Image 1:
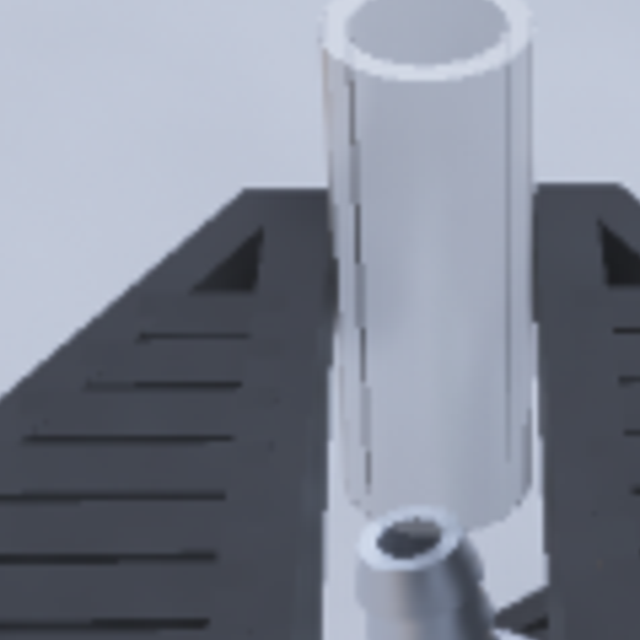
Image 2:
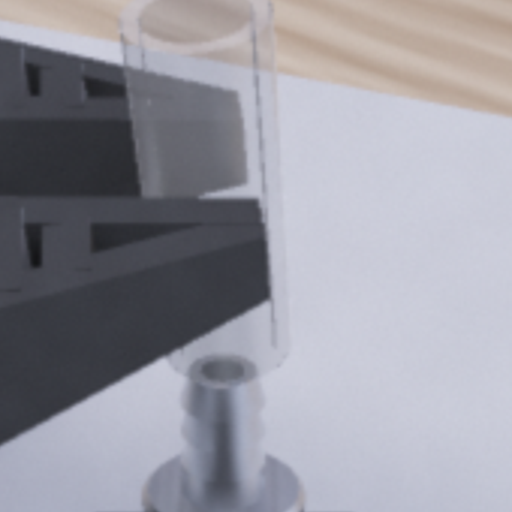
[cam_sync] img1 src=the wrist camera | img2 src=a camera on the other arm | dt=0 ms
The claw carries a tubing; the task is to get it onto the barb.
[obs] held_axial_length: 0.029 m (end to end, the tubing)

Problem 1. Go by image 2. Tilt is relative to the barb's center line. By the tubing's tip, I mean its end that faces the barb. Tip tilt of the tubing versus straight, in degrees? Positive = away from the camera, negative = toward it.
+10°
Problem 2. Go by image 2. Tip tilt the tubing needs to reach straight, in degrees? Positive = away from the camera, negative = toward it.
-10°
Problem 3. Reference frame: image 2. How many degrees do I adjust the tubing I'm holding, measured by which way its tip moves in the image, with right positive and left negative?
-4°
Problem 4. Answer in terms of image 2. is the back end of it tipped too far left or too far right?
left
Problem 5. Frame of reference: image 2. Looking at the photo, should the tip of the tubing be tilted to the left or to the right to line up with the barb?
To the left.
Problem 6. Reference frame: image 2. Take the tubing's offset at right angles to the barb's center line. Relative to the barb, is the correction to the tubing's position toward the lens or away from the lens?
Away from the lens
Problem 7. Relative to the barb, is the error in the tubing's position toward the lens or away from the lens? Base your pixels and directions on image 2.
Toward the lens
